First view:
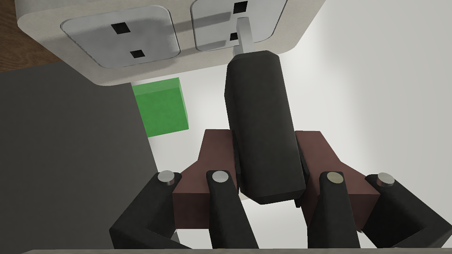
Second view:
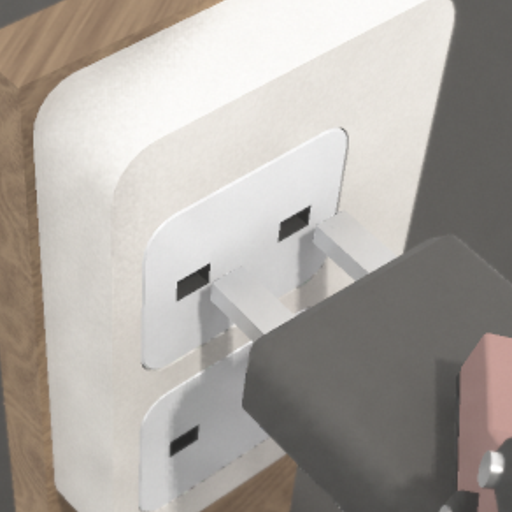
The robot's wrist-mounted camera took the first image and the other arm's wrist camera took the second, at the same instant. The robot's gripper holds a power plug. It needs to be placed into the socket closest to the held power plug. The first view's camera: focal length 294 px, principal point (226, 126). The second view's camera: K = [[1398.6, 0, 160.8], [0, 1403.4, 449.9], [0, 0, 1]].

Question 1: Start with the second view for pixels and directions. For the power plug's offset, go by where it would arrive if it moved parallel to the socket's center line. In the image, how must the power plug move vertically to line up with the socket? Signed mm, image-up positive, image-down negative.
-3.4 mm
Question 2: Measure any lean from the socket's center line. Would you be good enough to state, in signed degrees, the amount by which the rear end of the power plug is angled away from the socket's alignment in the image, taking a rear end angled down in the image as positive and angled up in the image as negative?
+2.7°
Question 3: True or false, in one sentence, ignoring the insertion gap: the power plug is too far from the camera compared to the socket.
True, it is too far from the camera.
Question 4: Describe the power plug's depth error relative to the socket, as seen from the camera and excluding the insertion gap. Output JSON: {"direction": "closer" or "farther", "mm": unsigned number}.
{"direction": "farther", "mm": 2.1}
